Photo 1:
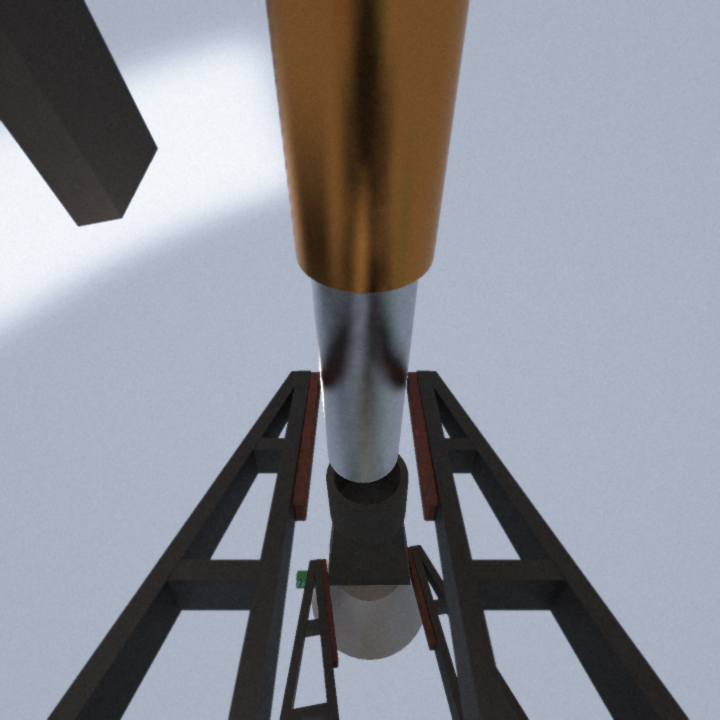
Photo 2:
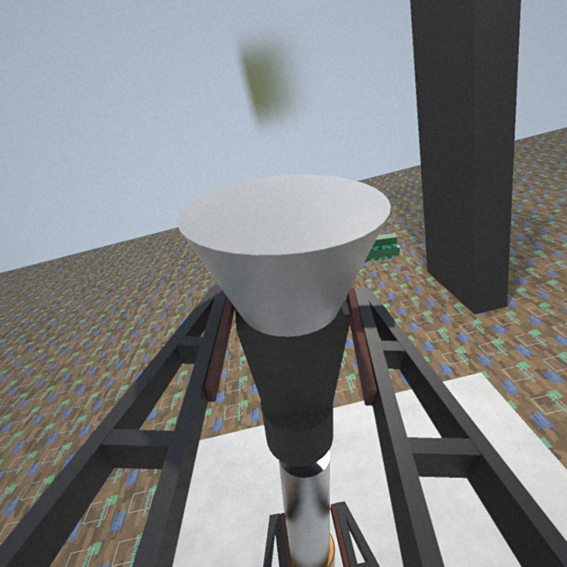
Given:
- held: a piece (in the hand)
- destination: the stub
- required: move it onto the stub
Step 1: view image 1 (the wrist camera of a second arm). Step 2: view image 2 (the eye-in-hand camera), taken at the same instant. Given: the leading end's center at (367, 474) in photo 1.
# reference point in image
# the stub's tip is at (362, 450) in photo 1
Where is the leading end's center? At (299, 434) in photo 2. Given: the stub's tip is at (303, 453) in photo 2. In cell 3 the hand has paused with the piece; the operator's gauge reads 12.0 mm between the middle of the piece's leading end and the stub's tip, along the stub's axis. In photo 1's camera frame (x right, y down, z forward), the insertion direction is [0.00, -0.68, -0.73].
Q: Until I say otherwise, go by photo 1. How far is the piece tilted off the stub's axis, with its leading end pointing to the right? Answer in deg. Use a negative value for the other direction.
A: -1
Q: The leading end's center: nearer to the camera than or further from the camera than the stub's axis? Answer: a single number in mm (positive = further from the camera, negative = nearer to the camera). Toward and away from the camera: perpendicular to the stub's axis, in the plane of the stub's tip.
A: -0.7
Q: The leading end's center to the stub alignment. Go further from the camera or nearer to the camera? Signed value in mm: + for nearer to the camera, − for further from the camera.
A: -0.7
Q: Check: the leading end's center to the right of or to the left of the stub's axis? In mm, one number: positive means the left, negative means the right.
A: -1.4
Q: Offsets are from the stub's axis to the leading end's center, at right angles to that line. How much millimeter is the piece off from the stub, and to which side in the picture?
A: 1.4 mm to the right
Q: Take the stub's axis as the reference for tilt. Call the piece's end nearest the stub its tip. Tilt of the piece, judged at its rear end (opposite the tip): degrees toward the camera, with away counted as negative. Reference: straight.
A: 5°
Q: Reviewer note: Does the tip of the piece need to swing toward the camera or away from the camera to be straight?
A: The tip needs to swing 5° toward the camera.
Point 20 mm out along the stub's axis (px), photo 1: (362, 484)
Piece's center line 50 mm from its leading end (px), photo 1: (368, 551)
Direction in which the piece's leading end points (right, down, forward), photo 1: [-0.02, -0.74, -0.67]
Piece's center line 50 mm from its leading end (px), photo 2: (291, 330)
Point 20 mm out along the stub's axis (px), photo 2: (301, 417)
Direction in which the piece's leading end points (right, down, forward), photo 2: [0.07, 0.84, 0.54]
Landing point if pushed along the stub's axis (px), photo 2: (300, 456)
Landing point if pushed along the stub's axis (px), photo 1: (367, 452)
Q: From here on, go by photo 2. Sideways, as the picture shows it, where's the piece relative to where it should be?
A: Too far left
